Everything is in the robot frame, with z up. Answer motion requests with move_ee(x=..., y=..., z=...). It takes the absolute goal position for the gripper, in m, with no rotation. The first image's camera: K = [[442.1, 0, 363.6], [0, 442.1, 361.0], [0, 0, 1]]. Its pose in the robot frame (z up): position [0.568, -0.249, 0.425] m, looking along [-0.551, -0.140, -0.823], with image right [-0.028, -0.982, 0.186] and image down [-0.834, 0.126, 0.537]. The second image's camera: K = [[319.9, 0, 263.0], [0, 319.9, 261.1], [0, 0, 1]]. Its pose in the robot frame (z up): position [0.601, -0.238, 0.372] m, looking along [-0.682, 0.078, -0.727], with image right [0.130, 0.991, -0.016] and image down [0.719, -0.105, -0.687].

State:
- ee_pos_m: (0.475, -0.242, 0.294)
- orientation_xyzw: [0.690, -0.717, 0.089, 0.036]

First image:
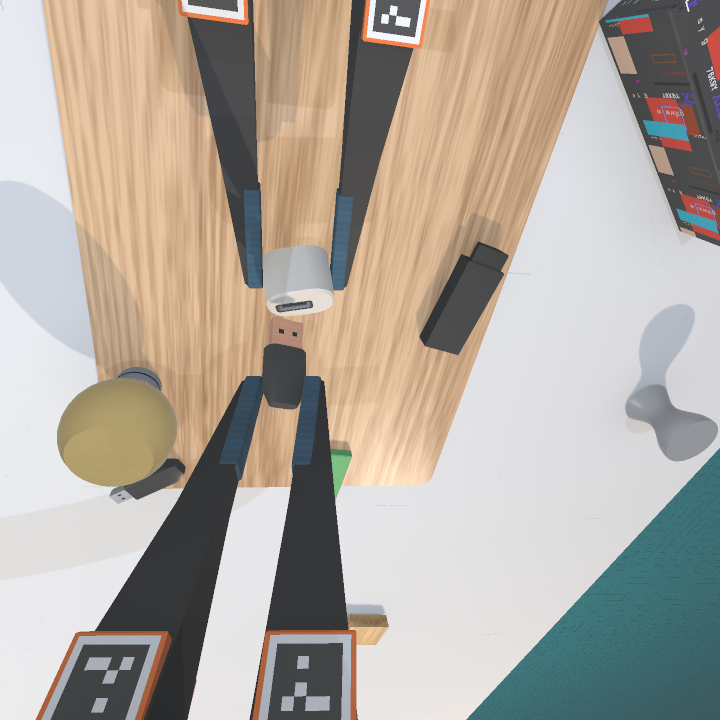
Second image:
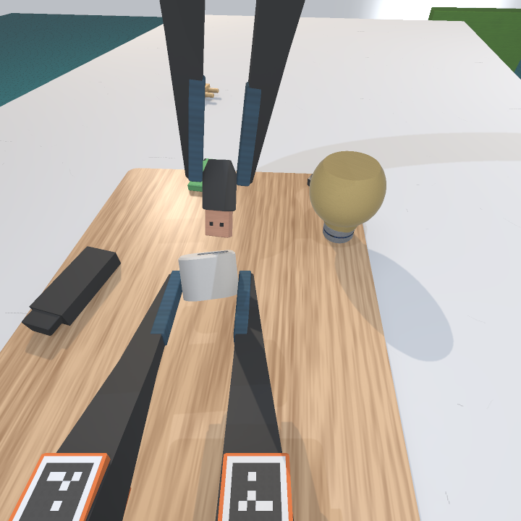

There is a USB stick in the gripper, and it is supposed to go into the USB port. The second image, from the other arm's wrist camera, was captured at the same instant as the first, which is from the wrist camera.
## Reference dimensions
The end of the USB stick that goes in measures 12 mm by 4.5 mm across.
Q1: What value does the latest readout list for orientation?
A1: [0.690, -0.717, 0.089, 0.036]
